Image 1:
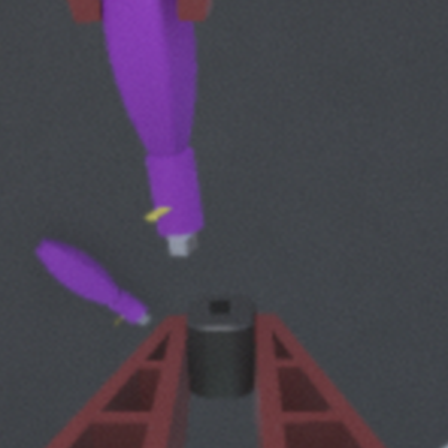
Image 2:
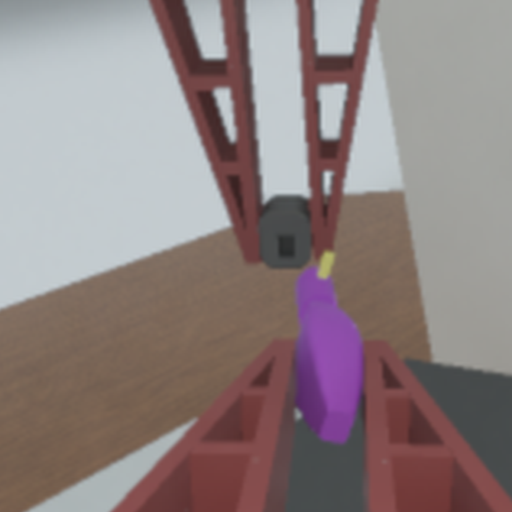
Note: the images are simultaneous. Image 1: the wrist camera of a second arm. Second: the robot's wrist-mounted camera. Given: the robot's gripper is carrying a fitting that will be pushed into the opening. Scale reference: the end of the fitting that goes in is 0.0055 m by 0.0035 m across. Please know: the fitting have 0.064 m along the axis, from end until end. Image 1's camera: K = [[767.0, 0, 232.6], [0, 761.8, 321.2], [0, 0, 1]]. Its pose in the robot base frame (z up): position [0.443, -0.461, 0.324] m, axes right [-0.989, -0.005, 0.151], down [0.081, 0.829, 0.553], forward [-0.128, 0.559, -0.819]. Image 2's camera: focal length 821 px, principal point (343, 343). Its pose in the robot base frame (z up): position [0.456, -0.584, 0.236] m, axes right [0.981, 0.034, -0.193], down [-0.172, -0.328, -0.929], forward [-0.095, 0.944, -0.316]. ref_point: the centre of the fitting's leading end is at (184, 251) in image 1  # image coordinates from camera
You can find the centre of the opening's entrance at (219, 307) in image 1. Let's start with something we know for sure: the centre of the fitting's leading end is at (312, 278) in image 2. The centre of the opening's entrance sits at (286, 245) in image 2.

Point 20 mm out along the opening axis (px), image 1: (217, 212)
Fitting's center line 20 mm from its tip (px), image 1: (169, 152)
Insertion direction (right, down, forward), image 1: [0.01, 0.89, 0.45]
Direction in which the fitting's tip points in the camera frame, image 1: [0.12, 0.91, 0.39]
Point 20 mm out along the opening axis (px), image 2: (280, 274)
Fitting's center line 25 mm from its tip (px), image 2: (320, 325)
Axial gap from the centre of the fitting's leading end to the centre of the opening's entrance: 10.2 mm
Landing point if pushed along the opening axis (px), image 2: (314, 263)
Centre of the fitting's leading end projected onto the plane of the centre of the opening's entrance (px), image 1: (186, 296)
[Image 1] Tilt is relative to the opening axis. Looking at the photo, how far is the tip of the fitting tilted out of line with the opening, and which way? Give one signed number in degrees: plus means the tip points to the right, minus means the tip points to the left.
6.0°
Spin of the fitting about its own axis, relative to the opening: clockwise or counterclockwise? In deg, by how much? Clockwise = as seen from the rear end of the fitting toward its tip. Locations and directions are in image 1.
Unclear from this view: somewhere between 44.0° clockwise and 6.0° clockwise. I'd look again from closer, or from another side.
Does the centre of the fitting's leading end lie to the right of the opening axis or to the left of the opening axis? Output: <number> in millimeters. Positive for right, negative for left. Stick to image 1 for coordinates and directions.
-6.6
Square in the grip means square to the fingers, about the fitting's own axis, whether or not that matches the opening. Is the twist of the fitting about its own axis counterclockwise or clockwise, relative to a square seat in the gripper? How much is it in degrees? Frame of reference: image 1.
Can't tell exactly from this view: probably between 27.0° clockwise and 11.0° counterclockwise. A closer look or another angle would help.
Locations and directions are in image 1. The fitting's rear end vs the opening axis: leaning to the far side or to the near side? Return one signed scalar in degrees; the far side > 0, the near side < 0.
+3.9
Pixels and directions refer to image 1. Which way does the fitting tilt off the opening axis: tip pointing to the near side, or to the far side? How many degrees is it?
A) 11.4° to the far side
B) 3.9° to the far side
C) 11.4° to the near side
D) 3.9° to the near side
D
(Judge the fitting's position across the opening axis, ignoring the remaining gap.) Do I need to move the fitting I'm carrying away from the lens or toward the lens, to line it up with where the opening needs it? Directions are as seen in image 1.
I need to move it toward the lens.
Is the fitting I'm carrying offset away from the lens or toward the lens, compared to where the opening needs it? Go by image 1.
It's offset away from the lens.
